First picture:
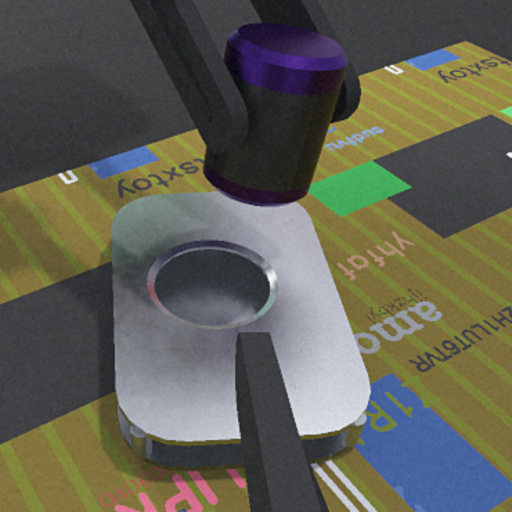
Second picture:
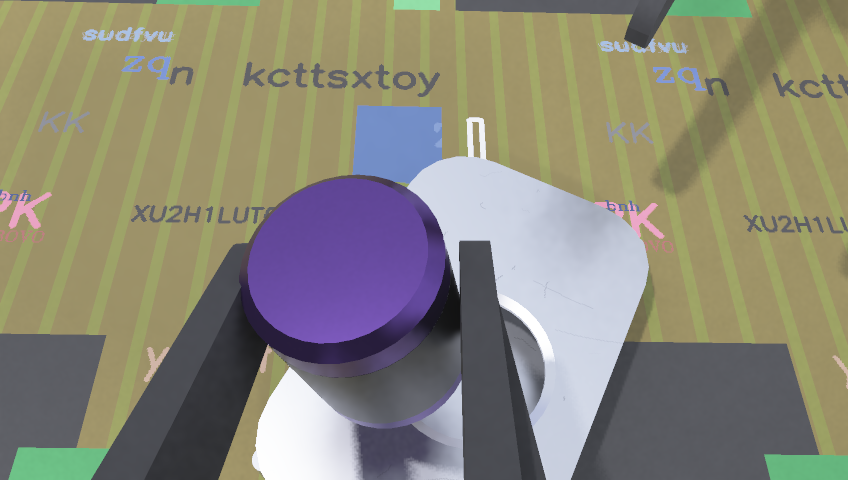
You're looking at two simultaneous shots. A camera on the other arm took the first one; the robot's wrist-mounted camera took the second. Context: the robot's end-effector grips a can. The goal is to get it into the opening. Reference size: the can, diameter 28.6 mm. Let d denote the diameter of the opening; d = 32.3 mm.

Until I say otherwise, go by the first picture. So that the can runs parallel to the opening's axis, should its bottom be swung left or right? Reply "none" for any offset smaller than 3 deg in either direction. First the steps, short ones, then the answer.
Bottom at (254, 183)
30 mm back along its center line: (282, 69)
If it were straight, that would be at (267, 74)
The difference has a component of 15.6 px right
At about 4.3 px/mm, that's 15.6 / 4.3 = 3.6 mm
Its upper end leans asin(3.6 / 30) = 7° that way, so its bottom points left
=> right
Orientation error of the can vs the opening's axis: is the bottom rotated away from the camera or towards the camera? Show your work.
If it were straight, the can would be seen about 56° from end-on
It's seen about 65° from end-on
Its upper end leans 65 - 56 = 9° away from the camera, so its bottom points towards the camera
=> towards
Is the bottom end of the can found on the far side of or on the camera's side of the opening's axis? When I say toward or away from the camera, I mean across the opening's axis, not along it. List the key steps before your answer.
The first picture: bottom at (254, 183), opening at (212, 281)
The second picture: bottom at (391, 350), opening at (470, 363)
Let g be the gap along the axis, d the offset away from the first picture's camera, and s the offset to the right in the first picture
s ≈ 8.6 mm
In the first picture it looks 26.7 mm out along the axis: 0.74 g + 0.68 d - 0.02 s = 26.7
In the second picture it looks -1.3 mm out along the axis: 0.37 g - 0.85 d + 0.39 s = -1.3
Solving: g = 22.3 mm, d = 15.2 mm
=> far side
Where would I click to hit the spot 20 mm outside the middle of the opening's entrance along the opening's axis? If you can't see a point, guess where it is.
(216, 223)
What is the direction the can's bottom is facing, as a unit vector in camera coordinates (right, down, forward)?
[-0.13, 0.76, 0.64]
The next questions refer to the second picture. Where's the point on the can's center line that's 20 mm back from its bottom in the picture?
(365, 306)
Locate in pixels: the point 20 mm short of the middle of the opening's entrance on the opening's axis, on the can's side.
(479, 324)
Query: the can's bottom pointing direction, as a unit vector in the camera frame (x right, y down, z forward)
[0.16, 0.48, 0.86]
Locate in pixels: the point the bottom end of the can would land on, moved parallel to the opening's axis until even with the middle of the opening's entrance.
(393, 391)
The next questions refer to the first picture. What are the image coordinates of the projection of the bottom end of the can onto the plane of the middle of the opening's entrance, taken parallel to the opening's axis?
(246, 248)
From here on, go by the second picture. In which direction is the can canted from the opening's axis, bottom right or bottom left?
right
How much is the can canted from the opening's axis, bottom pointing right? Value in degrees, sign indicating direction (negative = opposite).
10
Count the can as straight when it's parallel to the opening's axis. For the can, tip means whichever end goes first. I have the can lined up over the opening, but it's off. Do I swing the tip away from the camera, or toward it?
Toward the camera.
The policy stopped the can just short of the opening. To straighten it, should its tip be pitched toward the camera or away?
Its tip should be pitched toward the camera.
